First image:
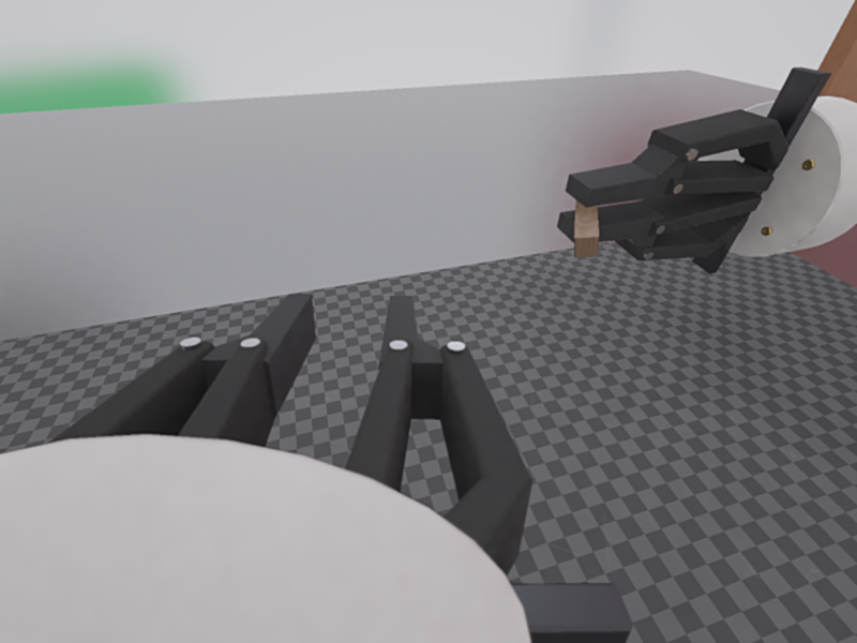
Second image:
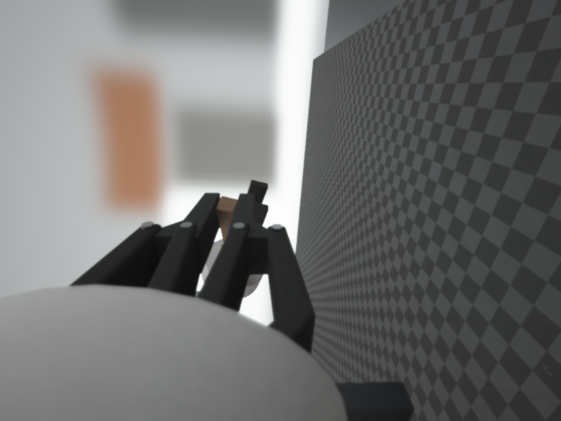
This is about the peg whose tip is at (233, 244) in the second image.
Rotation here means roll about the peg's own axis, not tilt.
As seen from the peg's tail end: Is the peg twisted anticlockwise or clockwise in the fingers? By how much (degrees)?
13° clockwise
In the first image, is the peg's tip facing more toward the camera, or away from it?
toward
